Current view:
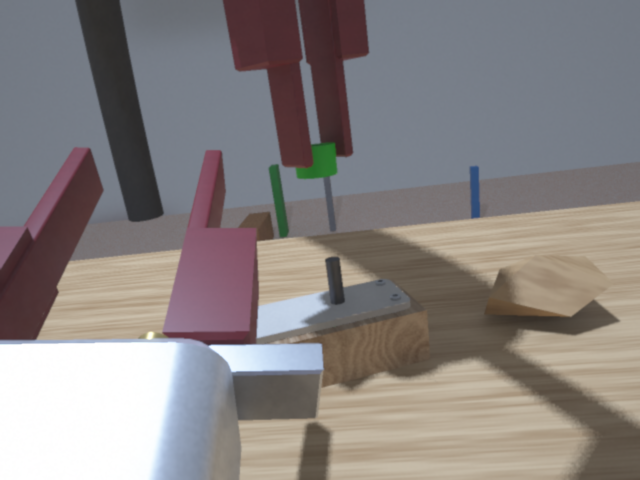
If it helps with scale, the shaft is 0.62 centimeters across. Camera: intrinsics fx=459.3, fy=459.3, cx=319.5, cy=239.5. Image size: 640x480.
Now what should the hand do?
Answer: Move the gripped collar 2 mm right and 2 mm to the near side. Then push it straight on.
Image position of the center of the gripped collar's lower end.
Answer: [317, 175]
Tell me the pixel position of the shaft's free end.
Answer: [332, 259]
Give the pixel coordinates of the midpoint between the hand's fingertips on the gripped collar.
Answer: [318, 161]
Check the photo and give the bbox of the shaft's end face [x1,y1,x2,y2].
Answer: [324, 256, 339, 261]
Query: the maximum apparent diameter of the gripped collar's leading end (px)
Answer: 41
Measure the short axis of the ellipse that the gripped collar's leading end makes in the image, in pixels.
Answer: 6
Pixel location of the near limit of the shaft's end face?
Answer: [332, 261]
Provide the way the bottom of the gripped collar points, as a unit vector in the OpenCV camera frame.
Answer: [0.11, 0.96, 0.27]
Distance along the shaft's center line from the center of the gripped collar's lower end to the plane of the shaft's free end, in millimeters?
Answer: 35 mm
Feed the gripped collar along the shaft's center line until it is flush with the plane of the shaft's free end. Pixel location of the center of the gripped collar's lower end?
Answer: [328, 257]
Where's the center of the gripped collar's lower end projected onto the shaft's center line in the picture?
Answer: [321, 175]
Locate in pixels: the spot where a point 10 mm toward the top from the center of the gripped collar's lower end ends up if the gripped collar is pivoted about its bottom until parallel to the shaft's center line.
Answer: [313, 150]
